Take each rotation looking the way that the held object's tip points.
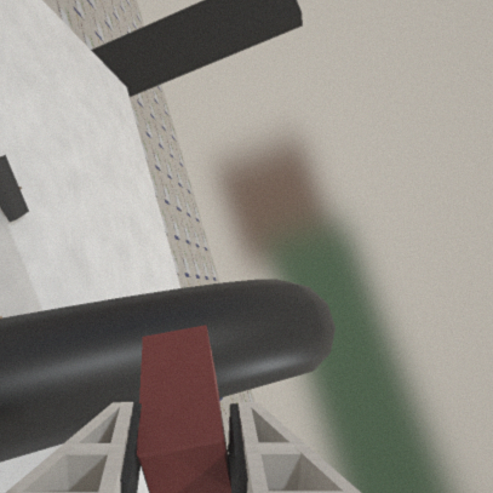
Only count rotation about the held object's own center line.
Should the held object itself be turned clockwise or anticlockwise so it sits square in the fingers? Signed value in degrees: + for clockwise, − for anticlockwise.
+10
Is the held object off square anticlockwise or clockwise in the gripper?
Anticlockwise
